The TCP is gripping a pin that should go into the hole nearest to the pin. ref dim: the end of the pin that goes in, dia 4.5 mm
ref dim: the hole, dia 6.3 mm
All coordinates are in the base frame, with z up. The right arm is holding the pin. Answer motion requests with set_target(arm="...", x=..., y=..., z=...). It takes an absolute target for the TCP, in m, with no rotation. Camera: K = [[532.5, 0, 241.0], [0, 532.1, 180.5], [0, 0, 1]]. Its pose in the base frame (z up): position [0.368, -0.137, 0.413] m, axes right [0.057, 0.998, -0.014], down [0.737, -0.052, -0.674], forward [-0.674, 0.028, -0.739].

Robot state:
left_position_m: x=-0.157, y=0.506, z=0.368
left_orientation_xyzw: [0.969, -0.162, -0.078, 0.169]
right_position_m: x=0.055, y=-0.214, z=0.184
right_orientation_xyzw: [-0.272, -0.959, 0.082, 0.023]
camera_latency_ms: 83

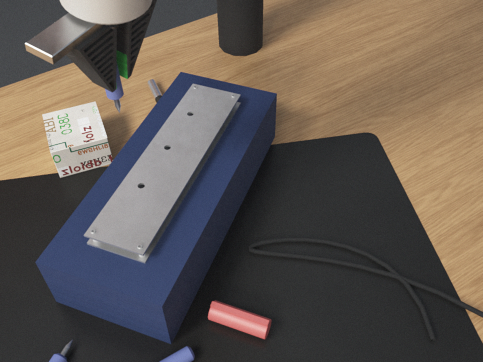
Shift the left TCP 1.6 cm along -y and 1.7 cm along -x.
set_target(arm="left", x=-0.174, y=0.490, z=0.368)
